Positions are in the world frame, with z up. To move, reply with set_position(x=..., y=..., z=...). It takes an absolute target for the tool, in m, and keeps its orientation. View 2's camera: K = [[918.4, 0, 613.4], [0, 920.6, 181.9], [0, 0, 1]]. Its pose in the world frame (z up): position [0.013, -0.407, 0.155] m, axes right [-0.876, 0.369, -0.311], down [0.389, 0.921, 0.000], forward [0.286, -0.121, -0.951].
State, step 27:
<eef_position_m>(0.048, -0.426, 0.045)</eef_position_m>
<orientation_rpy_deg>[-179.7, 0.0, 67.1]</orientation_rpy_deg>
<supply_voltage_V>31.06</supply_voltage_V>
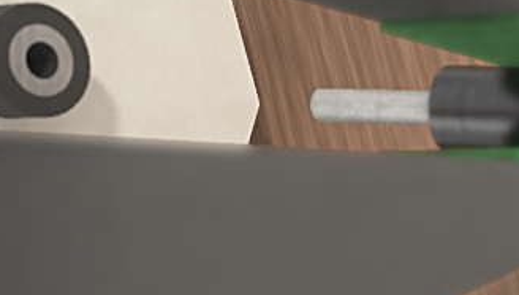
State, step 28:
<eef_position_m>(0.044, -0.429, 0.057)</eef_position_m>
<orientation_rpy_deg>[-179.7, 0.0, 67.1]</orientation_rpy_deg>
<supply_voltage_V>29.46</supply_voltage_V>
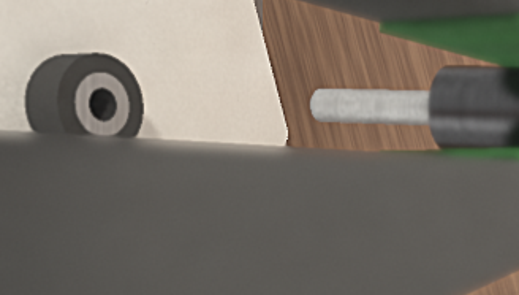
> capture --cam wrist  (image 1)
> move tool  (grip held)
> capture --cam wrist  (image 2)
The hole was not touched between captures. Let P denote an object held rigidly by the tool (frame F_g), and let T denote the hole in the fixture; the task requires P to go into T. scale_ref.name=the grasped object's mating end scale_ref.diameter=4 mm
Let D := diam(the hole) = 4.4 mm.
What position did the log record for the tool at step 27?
(0.048, -0.426, 0.045)

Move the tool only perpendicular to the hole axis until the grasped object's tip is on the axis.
set_position(x=0.044, y=-0.430, z=0.059)

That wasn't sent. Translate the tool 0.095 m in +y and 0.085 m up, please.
set_position(x=0.044, y=-0.334, z=0.142)
